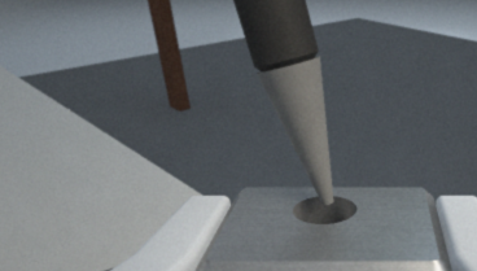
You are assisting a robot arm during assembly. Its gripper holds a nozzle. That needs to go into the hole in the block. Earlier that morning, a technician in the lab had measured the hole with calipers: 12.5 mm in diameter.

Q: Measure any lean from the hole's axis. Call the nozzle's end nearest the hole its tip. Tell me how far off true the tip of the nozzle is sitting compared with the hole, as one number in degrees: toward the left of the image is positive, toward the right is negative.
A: -13°

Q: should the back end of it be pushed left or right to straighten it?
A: right

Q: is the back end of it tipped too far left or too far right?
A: left

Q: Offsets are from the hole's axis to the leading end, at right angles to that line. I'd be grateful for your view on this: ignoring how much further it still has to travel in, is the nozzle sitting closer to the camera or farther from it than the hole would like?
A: farther

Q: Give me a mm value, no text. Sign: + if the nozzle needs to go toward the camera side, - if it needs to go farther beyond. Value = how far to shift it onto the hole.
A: 1.9

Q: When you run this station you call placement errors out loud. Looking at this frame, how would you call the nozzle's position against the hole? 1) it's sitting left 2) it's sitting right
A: 2

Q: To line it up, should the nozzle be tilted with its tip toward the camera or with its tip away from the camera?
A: Tilt it 8° with its tip away from the camera.
